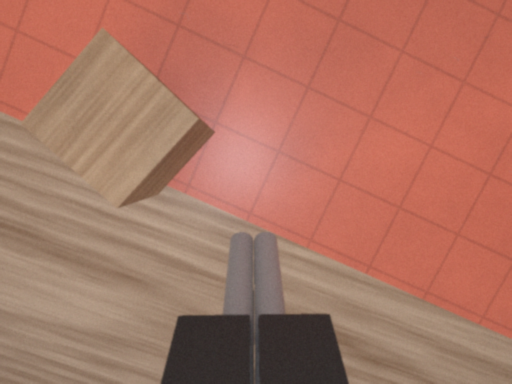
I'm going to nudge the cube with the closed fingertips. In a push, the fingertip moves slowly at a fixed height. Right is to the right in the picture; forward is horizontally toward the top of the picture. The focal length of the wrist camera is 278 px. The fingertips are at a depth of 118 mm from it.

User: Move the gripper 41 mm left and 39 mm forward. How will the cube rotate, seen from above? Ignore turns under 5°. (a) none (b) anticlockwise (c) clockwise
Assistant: a

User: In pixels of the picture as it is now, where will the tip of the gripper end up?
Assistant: (152, 152)
